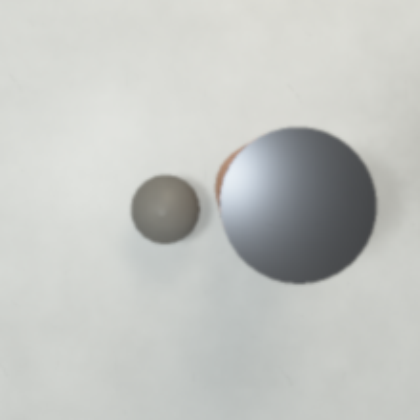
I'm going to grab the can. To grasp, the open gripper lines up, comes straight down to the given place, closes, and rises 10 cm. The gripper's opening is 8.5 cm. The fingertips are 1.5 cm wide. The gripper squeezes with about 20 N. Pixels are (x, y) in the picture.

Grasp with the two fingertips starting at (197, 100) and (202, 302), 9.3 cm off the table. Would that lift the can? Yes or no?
No
